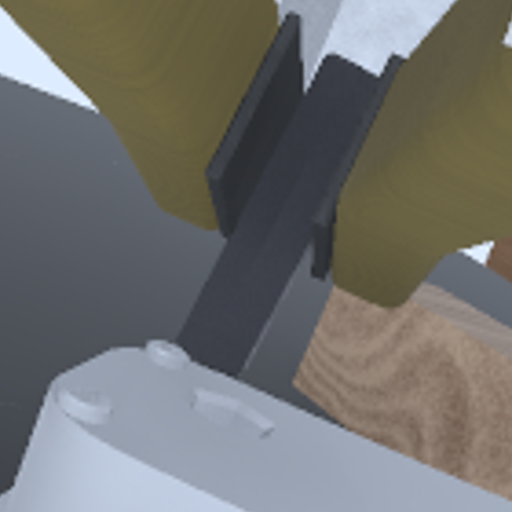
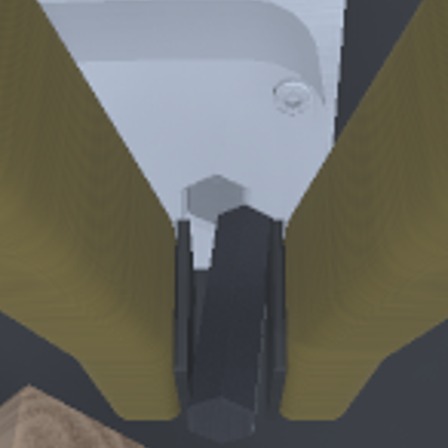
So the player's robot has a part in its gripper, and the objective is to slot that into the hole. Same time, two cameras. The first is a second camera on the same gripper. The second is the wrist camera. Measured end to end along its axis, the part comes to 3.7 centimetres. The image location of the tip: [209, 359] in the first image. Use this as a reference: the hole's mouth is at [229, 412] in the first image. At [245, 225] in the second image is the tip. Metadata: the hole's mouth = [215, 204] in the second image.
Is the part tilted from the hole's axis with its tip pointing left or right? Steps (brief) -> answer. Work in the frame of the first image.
Tip at [209, 359]
30 mm back along its center line: [332, 126]
If it were straight, that would be at [309, 116]
The difference has a component of 24.8 px right
At about 9.0 px/mm, that's 24.8 / 9.0 = 2.8 mm
Its back end leans asin(2.8 / 30) = 5° that way, so its tip points left
Answer: left

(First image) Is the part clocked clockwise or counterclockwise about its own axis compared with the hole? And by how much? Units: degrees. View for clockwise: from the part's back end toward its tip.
0 degrees
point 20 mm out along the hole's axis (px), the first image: [295, 253]
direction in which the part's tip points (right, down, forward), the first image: [-0.47, 0.88, 0.12]
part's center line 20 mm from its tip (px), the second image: [233, 322]
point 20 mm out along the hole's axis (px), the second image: [214, 297]
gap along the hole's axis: 4.8 mm
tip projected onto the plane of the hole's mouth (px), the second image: [245, 205]
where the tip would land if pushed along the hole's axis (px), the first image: [194, 395]
